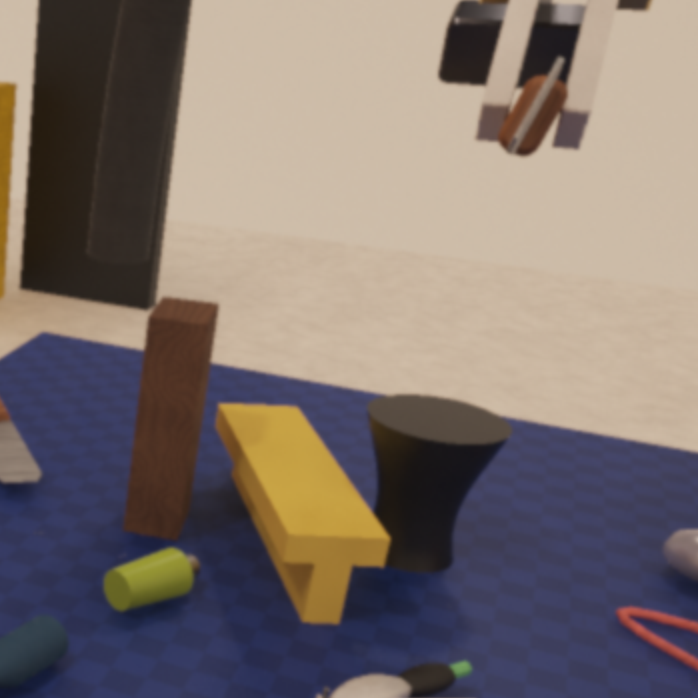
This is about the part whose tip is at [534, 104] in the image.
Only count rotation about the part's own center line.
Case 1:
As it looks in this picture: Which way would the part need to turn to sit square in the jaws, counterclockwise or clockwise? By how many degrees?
16 degrees counterclockwise
